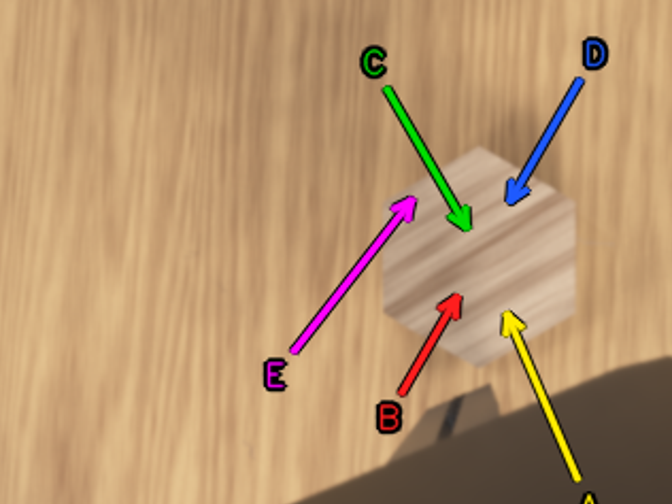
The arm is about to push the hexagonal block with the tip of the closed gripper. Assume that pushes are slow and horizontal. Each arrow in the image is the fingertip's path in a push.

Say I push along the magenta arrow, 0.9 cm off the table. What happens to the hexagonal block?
It slides, and turns clockwise by about 25° (seen from above).
